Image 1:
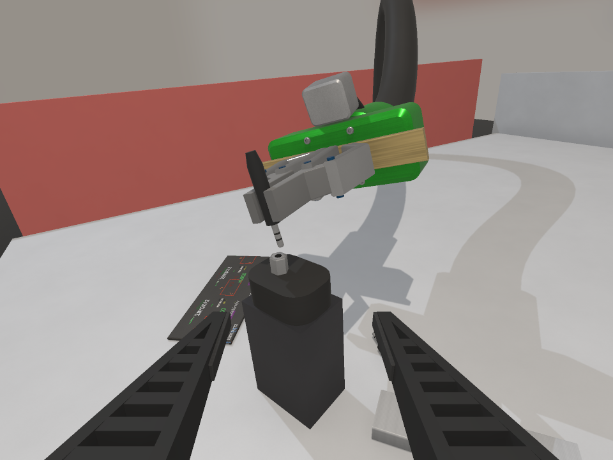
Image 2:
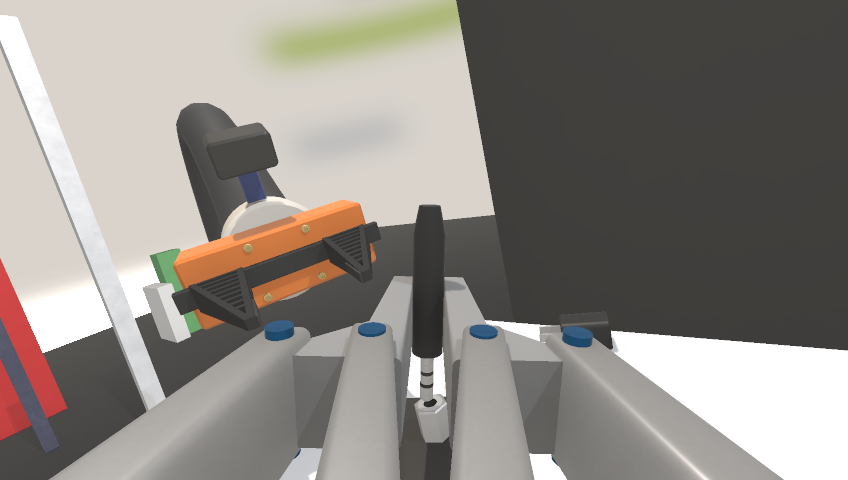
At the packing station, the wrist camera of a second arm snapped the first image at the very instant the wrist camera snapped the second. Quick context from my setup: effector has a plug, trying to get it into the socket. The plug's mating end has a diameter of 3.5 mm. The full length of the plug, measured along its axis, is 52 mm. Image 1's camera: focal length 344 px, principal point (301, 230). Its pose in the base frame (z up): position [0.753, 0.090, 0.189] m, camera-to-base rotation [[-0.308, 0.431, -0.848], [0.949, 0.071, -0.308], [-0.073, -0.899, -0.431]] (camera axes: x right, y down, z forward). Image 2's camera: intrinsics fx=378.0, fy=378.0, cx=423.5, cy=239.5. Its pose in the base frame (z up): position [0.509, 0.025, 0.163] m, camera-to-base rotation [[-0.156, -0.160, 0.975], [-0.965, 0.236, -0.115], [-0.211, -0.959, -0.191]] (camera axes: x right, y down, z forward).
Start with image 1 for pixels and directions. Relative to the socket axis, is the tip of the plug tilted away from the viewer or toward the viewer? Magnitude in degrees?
Toward, 7°
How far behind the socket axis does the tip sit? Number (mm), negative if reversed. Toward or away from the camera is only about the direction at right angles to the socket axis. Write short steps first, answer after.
Image 1: tip at (281, 246), socket at (278, 255)
Image 2: tip at (426, 398), socket at (430, 402)
Let g be the gap along the axis, d the offset away from image 1's camera, and s the offset to the right in image 1
s ≈ 2.2 mm
In image 1 it looks 4.8 mm out along the axis: 0.87 g + 0.49 d = 4.8
In image 2 it looks 1.2 mm out along the axis: 0.83 g - 0.5 d - 0.25 s = 1.2
Solving: g = 3.9 mm, d = 2.9 mm
So: 2.9
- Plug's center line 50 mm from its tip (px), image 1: (251, 156)
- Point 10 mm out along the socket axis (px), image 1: (276, 239)
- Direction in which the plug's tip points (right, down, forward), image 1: [0.27, 0.91, 0.32]
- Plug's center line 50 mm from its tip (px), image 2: (429, 215)
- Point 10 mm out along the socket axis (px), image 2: (422, 371)
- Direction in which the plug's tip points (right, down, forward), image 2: [-0.01, 0.98, 0.19]
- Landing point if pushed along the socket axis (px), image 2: (429, 411)
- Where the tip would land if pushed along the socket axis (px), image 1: (282, 252)
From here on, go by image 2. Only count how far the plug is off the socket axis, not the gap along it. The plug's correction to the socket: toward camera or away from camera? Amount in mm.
Away from camera, 3.5 mm.
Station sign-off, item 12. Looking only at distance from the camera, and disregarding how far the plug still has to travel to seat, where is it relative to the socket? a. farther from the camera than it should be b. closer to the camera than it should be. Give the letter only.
b
